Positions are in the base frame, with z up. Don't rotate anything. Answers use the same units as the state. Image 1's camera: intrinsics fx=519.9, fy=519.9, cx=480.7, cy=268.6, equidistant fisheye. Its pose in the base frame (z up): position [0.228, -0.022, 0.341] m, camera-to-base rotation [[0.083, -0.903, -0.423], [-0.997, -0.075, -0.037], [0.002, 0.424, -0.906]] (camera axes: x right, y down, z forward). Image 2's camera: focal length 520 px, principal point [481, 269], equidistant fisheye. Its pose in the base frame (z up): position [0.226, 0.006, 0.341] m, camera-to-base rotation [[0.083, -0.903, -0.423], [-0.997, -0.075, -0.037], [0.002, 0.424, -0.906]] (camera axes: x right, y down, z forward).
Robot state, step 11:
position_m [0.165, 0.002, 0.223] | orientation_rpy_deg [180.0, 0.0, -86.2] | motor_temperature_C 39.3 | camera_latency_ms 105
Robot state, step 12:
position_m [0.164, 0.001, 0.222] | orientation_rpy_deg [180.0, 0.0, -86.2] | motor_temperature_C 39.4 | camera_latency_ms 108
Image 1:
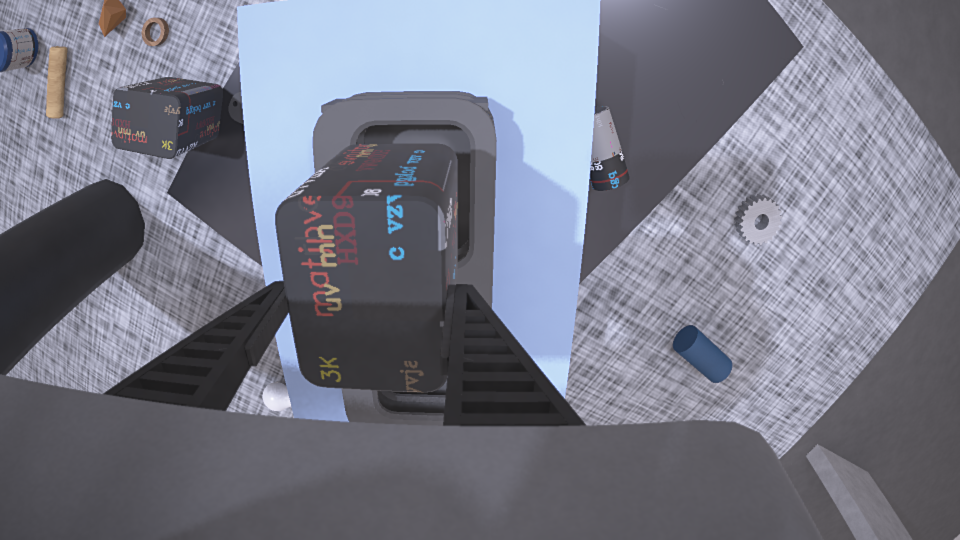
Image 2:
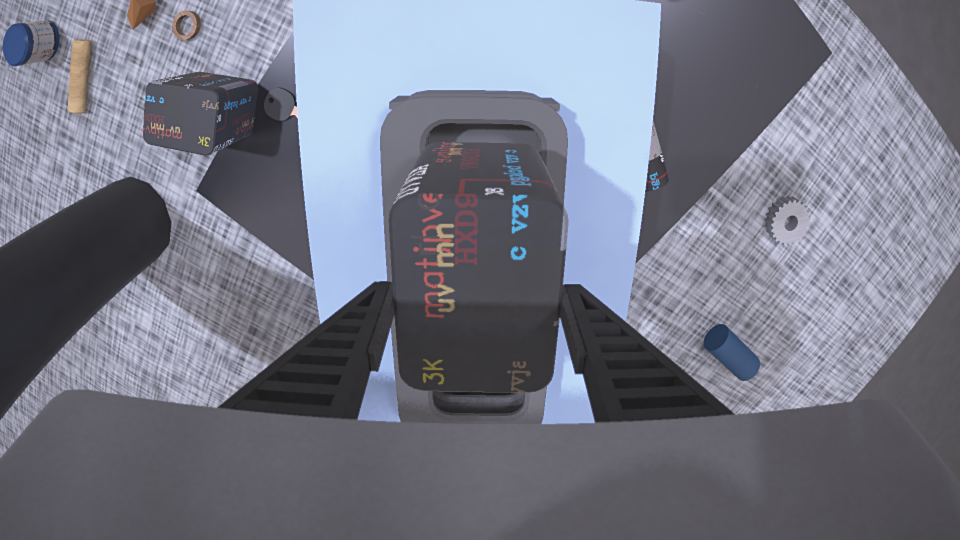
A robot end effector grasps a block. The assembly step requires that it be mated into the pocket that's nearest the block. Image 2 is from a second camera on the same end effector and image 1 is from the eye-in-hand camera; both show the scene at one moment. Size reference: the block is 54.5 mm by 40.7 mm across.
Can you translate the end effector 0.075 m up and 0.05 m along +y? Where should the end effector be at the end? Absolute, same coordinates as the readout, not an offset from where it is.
[0.164, 0.051, 0.297]

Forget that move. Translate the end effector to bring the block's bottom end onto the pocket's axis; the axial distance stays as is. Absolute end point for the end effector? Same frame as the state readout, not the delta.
[0.163, 0.000, 0.222]

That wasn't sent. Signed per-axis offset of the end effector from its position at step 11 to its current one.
[-0.001, -0.001, -0.001]

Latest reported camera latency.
108 ms
